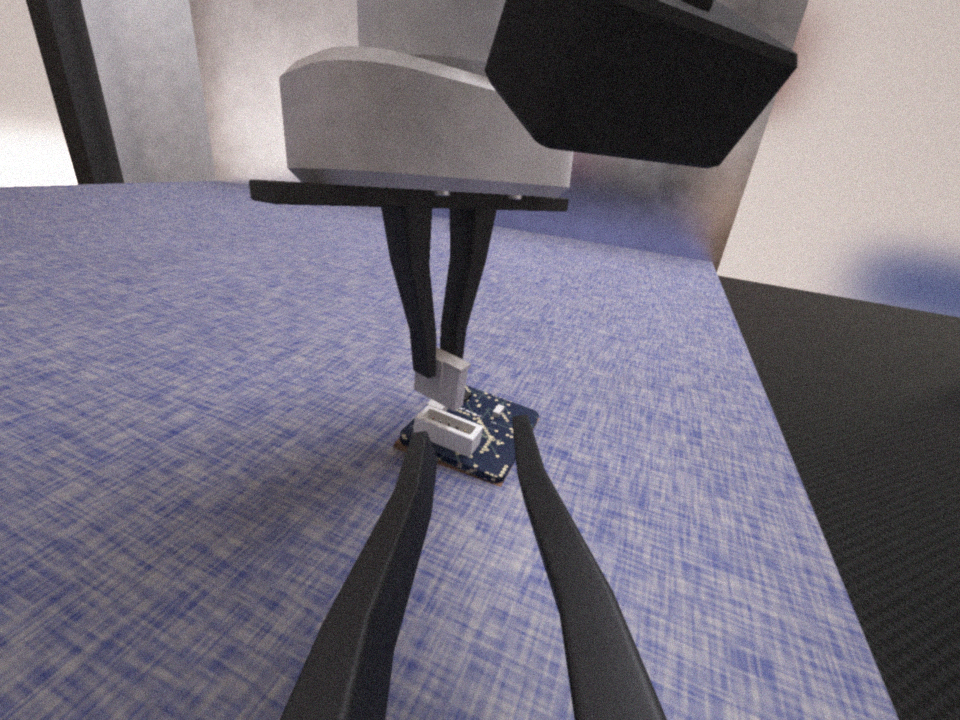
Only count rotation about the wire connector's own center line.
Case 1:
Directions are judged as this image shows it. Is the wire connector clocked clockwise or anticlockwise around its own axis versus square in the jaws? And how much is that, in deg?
15° anticlockwise
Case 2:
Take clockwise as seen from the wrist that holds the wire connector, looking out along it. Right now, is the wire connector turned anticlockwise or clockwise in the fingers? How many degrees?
15° anticlockwise
